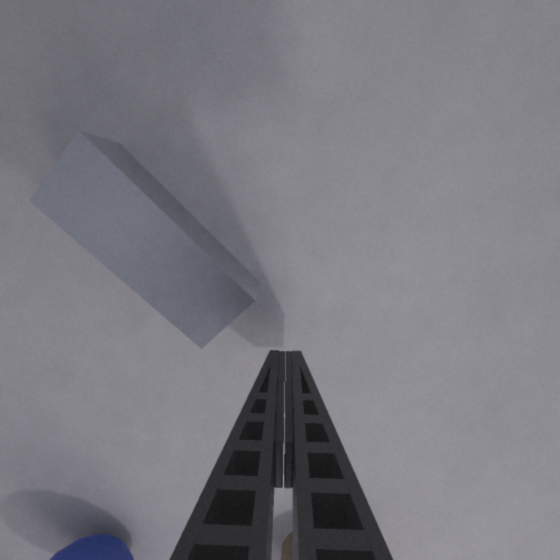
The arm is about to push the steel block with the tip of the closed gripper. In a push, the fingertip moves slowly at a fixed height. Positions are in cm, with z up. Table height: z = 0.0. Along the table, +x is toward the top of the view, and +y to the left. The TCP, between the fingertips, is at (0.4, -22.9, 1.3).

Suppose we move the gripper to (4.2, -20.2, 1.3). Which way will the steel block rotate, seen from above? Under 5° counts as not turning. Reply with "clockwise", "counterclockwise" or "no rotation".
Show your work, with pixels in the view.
The push goes from (285, 368) to (213, 276).
In the view, it goes mostly up.
The center of mass is at (161, 247). Projected to the push's height, it's at (156, 249).
The push's line passes right of the center of mass.
Pushing up, right of the center of mass, turns it counterclockwise.
Answer: counterclockwise
